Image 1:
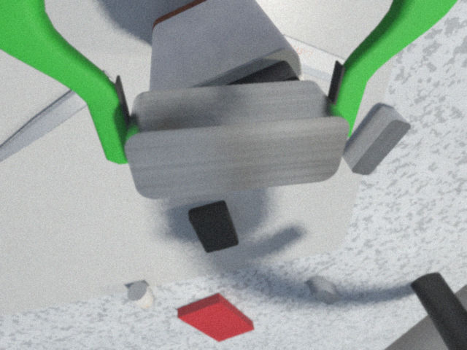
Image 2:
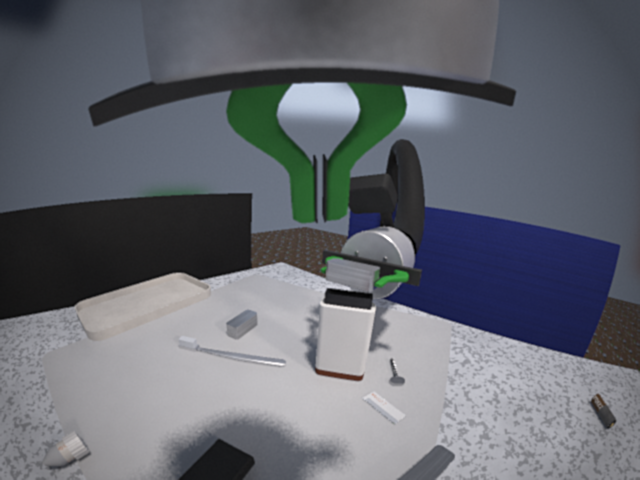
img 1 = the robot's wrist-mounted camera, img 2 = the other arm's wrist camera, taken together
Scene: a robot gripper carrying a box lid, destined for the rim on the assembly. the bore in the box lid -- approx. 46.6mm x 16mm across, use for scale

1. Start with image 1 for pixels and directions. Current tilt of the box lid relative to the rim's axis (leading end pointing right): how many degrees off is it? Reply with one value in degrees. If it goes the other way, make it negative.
0.5
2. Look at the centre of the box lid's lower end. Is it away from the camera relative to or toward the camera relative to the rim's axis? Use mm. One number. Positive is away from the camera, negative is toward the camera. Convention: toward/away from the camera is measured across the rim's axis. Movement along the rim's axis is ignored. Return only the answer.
-7.5
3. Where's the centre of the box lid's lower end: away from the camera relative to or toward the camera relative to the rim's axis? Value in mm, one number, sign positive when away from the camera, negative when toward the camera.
-7.5
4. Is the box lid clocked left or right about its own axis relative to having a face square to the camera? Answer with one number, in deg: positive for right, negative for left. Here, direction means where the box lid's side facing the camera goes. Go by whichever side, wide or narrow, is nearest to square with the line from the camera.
12.4
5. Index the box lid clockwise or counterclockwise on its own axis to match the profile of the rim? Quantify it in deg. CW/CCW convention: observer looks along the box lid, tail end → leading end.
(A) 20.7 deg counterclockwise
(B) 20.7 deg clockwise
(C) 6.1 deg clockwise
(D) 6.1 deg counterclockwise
A
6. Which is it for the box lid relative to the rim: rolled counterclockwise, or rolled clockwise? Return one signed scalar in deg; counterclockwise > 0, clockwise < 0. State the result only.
-20.7
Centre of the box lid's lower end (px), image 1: (229,117)
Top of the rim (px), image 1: (233,123)
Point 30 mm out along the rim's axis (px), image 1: (254,192)
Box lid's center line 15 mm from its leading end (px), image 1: (238,150)
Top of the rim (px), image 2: (349,293)
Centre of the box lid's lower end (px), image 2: (351,283)
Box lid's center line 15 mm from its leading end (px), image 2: (352,268)
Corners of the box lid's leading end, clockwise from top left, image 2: (323,280), (333,275), (378,286), (371,292)
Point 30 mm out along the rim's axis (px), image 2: (352,263)
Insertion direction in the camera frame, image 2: [-0.06, 0.98, 0.21]
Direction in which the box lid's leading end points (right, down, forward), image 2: [-0.06, 0.98, 0.18]
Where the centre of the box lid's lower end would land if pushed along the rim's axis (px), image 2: (350,290)
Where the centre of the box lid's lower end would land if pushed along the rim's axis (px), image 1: (225,104)
